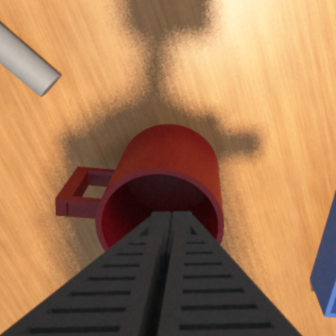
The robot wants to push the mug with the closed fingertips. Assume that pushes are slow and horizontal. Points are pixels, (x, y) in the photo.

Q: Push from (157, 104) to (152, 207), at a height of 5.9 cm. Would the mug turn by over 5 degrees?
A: No.
